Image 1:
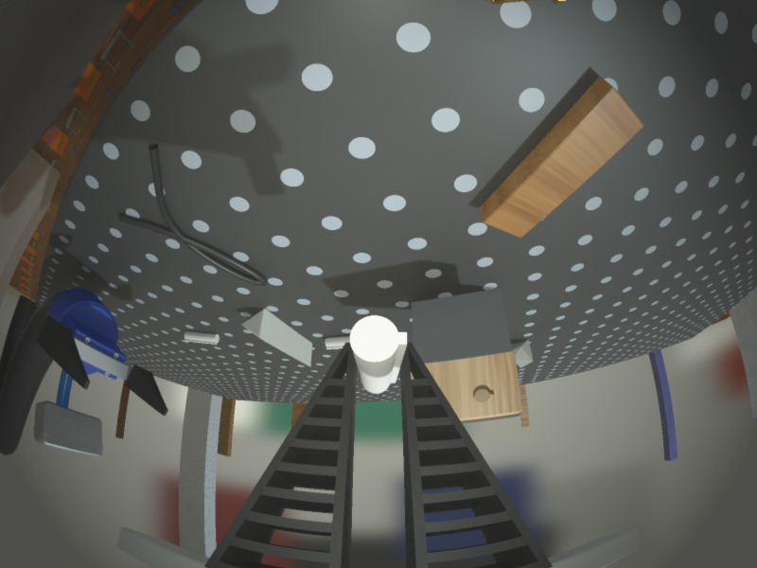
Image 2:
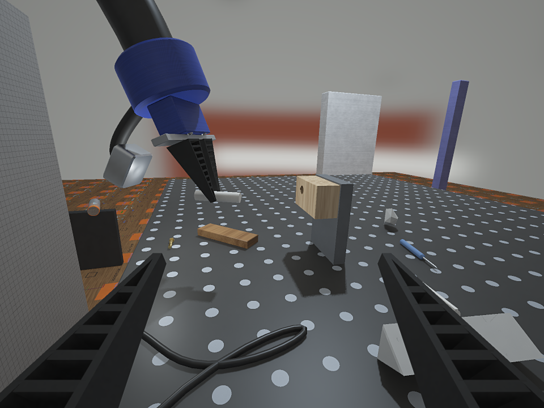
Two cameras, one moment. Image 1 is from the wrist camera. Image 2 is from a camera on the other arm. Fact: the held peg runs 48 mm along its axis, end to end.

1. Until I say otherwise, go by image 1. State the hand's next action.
Tilt the held peg's rear end 19° to the left, pivoting on its tip. Move the held peg 0.0380 m to the right and 0.0016 m toward the top of the picture. Then slide it straight in.
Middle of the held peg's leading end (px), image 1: (376, 379)
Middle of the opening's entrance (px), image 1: (482, 393)
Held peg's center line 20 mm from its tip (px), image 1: (375, 367)
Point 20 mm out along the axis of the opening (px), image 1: (481, 389)
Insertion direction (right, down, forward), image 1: [0.33, 0.47, 0.82]
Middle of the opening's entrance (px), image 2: (301, 189)
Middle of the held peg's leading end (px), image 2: (239, 197)
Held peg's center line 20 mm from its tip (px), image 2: (221, 196)
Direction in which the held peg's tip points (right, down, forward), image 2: [0.99, 0.06, -0.10]
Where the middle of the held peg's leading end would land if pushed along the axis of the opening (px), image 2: (313, 195)
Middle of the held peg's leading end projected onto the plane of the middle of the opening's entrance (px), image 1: (421, 402)

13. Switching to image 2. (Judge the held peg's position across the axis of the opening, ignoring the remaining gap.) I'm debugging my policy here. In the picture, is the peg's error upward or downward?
Downward

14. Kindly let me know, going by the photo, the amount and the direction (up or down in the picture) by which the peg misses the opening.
Down, 7.1 mm
